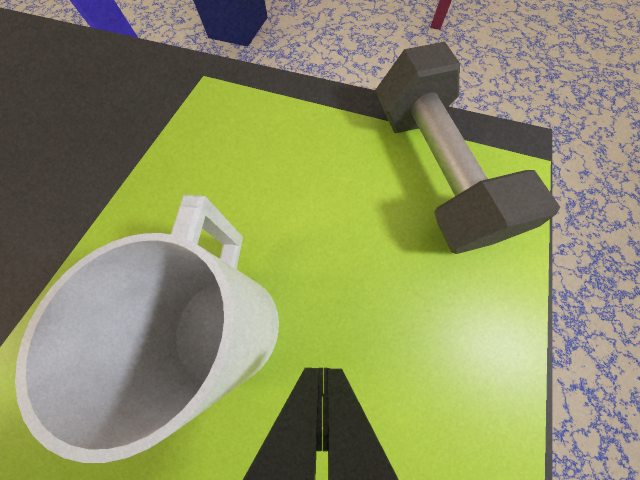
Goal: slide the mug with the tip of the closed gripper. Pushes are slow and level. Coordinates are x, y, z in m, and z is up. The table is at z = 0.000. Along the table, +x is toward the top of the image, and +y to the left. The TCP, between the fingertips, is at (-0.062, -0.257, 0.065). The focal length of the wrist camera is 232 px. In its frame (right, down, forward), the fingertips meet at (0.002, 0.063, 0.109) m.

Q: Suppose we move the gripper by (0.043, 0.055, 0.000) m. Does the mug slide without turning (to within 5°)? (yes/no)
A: no

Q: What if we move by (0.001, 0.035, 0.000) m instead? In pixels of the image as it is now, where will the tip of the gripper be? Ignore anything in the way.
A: (249, 372)

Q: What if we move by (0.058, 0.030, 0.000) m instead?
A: (269, 256)
